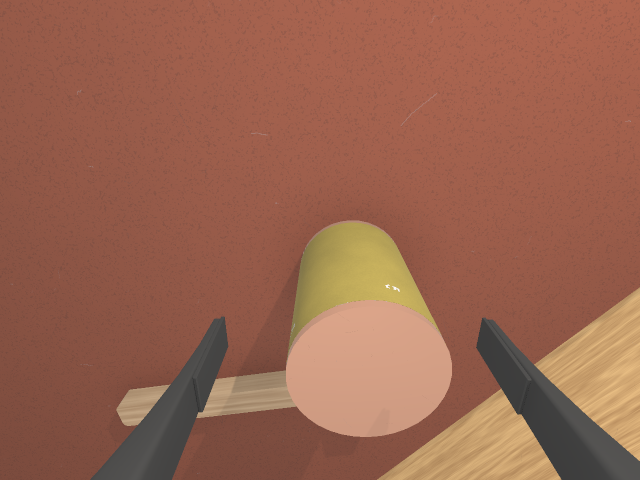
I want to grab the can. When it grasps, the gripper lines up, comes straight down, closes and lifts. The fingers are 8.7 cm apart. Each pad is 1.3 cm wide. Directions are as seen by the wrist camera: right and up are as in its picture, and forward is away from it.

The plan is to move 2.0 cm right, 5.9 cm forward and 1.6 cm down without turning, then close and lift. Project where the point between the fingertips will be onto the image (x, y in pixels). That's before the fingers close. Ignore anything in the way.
(381, 333)

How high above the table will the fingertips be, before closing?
8.3 cm

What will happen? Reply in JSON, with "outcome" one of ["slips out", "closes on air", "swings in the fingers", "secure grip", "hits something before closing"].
{"outcome": "hits something before closing"}

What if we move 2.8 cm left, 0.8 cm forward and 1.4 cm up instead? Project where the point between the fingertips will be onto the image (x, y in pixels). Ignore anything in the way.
(274, 288)

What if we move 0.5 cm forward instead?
(351, 328)

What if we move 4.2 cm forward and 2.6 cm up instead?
(343, 252)

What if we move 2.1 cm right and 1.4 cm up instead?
(412, 291)

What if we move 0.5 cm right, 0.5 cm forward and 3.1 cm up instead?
(364, 243)

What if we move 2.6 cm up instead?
(352, 257)

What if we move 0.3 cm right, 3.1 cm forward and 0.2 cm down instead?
(353, 318)

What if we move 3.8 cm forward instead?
(344, 309)
